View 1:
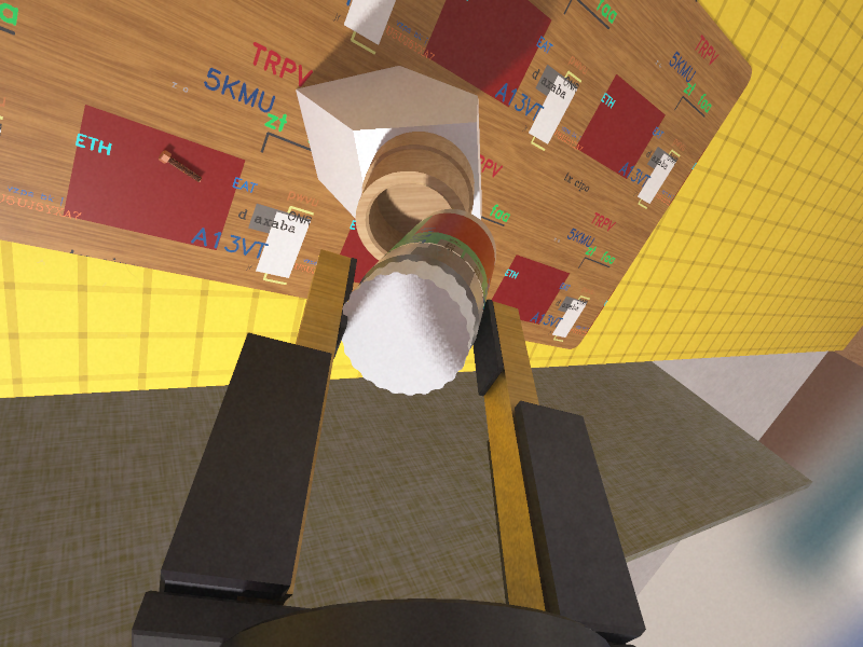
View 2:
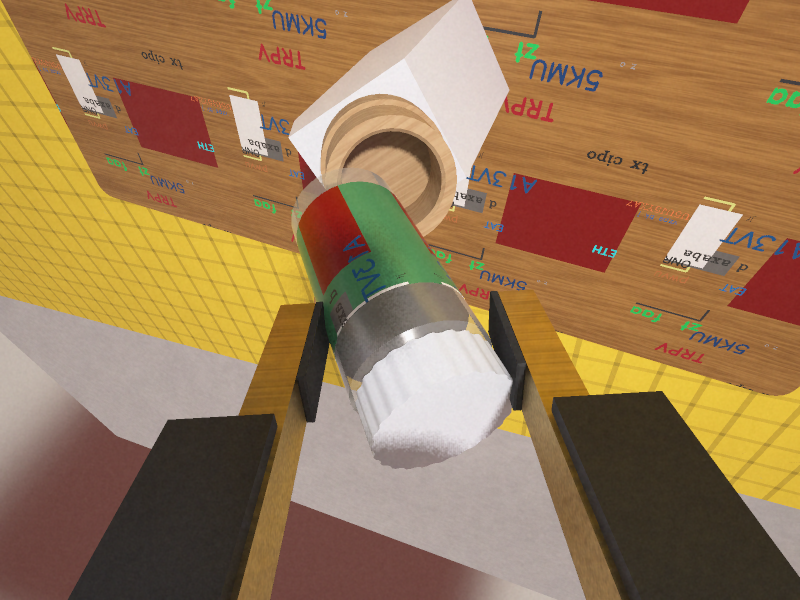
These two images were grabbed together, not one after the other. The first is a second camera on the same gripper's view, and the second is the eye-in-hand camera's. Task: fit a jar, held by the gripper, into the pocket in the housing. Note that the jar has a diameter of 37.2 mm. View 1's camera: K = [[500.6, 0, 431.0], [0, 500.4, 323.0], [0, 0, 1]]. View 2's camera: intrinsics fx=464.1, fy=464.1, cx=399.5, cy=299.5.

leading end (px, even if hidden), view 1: [452, 252]
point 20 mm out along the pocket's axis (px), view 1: [405, 249]
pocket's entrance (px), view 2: [392, 185]
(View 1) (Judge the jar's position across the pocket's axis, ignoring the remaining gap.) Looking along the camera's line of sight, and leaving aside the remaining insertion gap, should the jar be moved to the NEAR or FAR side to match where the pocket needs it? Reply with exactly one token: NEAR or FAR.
NEAR
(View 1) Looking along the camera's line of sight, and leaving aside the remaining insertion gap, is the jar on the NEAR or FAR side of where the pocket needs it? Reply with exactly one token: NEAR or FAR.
FAR
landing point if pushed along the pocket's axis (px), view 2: [342, 200]
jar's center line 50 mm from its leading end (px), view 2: [390, 309]
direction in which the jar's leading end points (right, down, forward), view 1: [0.19, -0.38, 0.91]
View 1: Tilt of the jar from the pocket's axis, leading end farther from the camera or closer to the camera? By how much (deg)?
farther, 16°
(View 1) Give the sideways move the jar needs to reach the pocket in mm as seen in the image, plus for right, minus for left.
-19.5 mm
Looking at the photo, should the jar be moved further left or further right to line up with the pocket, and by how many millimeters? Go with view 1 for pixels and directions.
Further left, 19.5 mm
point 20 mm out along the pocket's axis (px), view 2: [399, 202]
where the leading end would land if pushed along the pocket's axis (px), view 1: [454, 234]
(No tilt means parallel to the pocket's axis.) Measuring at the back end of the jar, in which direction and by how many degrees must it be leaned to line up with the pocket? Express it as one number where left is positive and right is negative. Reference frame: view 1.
-8°
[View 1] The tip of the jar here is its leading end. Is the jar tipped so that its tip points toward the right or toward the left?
Its tip points toward the right.
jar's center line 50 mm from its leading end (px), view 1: [430, 290]
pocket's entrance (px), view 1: [411, 225]
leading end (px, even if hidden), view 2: [343, 214]
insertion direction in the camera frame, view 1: [0.09, -0.64, 0.76]
